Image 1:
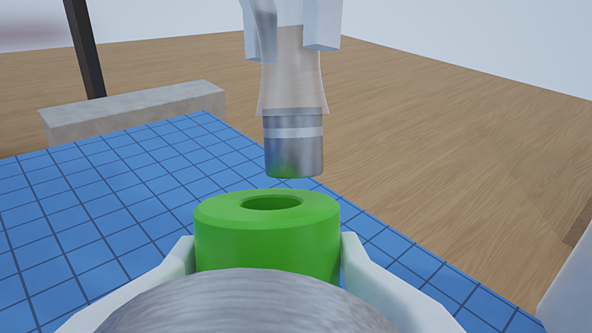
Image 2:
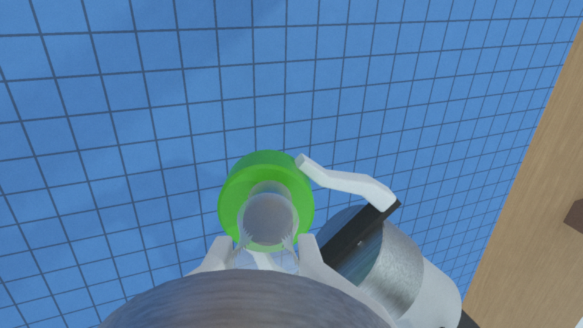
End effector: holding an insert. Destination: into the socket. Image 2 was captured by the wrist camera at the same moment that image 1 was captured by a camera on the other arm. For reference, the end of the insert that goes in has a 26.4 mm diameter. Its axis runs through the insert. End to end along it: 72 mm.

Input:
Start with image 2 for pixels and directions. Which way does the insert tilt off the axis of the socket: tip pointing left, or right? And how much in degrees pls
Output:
0 degrees
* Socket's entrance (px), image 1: (270, 201)
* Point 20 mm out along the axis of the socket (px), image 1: (269, 156)
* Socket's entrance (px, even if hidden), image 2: (267, 210)
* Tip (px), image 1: (294, 173)
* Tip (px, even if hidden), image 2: (270, 199)
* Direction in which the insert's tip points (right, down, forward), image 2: [-0.02, -0.33, 0.94]
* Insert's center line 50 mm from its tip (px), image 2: (265, 246)
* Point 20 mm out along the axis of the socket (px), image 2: (265, 225)
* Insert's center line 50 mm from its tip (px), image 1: (290, 58)
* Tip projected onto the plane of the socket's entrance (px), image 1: (294, 197)
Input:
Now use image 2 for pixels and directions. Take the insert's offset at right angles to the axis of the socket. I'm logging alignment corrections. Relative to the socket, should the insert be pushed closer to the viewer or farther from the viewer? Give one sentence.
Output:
It should be pushed farther from the viewer.
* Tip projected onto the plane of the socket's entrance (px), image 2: (270, 192)
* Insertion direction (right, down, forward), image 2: [-0.02, -0.31, 0.95]
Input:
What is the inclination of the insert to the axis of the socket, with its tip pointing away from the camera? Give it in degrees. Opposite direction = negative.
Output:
-1
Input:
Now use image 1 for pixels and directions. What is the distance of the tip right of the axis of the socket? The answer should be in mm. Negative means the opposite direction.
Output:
+11
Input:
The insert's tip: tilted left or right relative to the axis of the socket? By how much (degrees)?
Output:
Right, 1 degree
